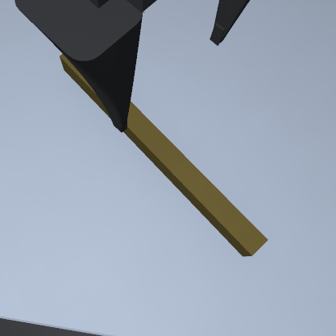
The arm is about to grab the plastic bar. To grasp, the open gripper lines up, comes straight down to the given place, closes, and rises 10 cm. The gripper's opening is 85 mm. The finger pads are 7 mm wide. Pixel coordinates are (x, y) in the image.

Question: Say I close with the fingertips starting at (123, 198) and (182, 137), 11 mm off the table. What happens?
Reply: It's held firmly, and lifts cleanly.
